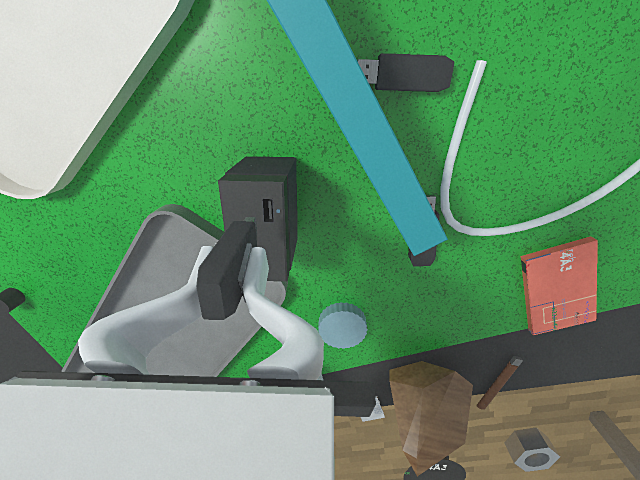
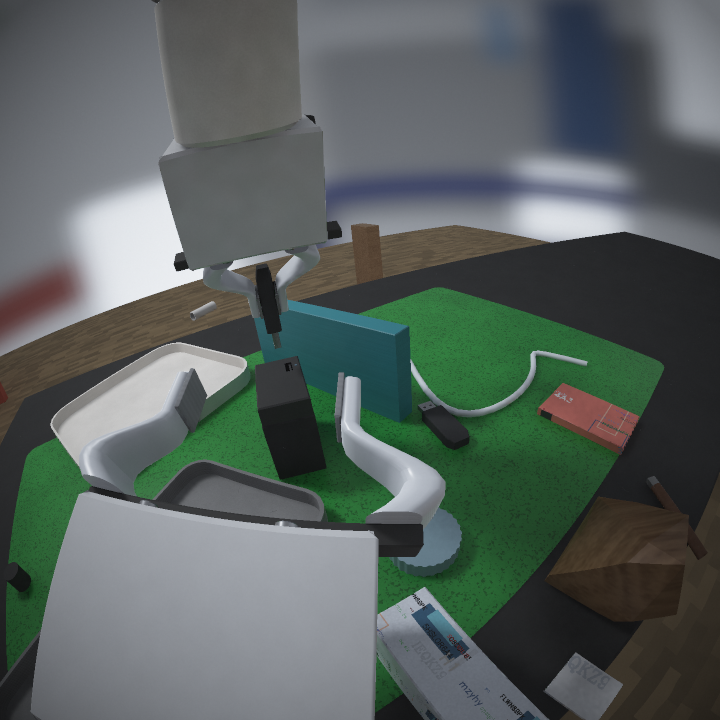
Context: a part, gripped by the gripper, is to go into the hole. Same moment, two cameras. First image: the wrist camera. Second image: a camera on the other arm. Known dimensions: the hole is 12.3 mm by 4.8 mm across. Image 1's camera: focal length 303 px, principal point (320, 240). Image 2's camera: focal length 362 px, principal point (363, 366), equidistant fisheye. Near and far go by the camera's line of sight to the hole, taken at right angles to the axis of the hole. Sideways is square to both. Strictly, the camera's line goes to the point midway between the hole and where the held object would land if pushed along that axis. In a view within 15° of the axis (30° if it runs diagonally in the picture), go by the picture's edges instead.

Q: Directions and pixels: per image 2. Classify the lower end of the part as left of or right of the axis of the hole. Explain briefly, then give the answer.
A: Tip at (277, 344), hole at (288, 366)
Gap along the axis ≈ 19.0 mm
Pushed straight in, it lands at (283, 369)
Its miss has a component of 5.8 px left
Scale that way ≈ 1.44 px/mm
Offset = 5.8 / 1.44 = 4.0 mm
Final answer: left
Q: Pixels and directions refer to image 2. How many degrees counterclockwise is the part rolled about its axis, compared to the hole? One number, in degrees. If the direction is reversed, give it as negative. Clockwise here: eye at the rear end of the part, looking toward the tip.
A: 0
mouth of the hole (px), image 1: (268, 210)
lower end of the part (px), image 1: (252, 229)
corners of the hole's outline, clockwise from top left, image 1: (262, 199), (272, 199), (273, 222), (264, 221)
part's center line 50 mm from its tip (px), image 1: (215, 295)
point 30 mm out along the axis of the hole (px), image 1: (255, 236)
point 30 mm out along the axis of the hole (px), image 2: (280, 327)
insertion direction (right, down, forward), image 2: [0.10, 0.86, 0.49]
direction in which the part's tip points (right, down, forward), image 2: [0.10, 0.87, 0.49]
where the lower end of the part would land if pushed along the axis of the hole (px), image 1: (260, 213)
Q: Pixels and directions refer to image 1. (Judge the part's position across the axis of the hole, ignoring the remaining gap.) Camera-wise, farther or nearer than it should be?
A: Farther
